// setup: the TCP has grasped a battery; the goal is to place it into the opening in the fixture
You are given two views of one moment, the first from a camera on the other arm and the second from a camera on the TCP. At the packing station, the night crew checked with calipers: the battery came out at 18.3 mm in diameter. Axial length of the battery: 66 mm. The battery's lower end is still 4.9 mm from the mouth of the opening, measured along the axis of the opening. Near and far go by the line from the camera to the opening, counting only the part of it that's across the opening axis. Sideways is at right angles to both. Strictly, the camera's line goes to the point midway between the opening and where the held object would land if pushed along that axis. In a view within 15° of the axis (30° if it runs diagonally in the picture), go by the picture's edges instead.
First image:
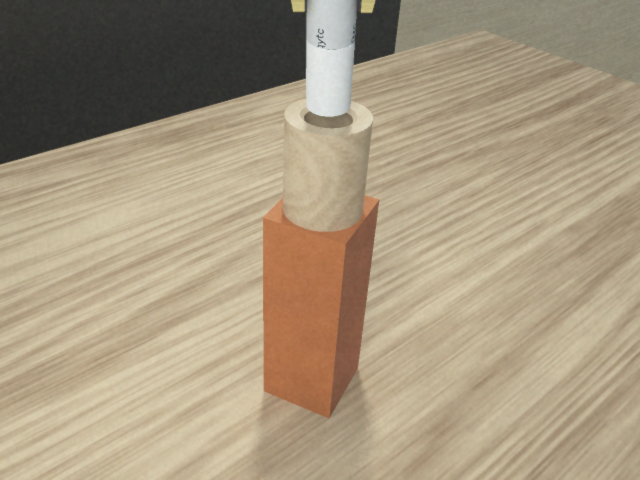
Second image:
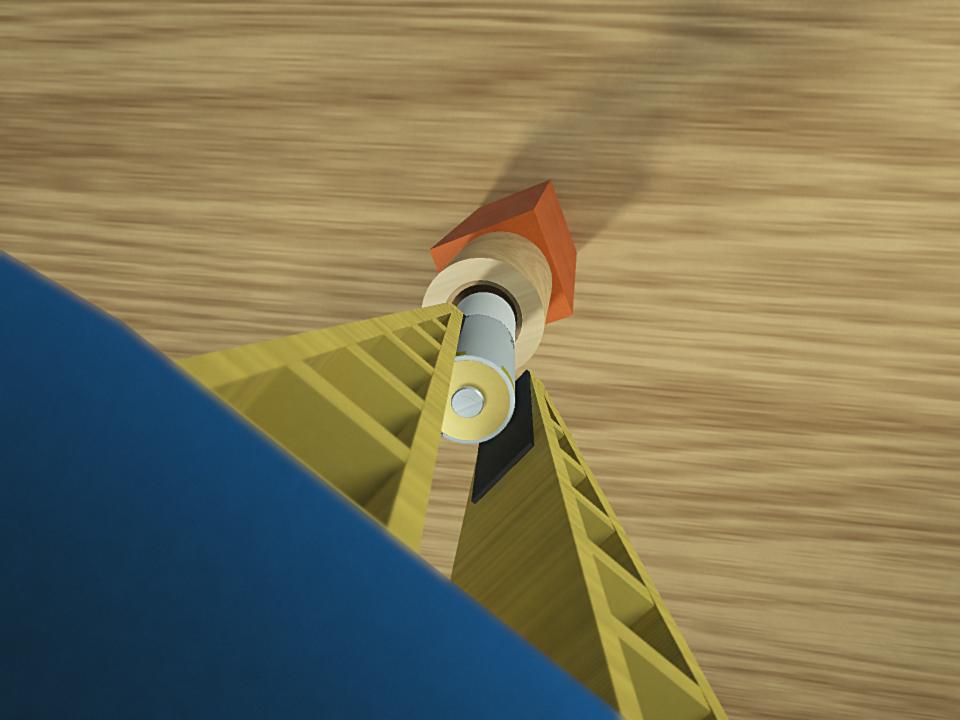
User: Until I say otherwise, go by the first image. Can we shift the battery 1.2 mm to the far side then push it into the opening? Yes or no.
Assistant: No. Tilt the battery's rear end 6.7 degrees to the far side, pivoting on its tip. Then make that move, and guide it straight in.
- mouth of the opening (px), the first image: (328, 115)
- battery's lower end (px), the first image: (328, 105)
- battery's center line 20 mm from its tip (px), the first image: (329, 59)
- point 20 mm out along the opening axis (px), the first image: (331, 68)
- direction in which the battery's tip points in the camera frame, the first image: [-0.02, 0.73, 0.68]
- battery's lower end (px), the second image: (483, 323)
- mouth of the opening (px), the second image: (482, 319)
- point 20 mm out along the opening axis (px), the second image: (471, 341)
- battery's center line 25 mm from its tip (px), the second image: (478, 346)
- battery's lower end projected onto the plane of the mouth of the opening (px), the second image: (486, 318)
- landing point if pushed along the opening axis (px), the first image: (327, 116)
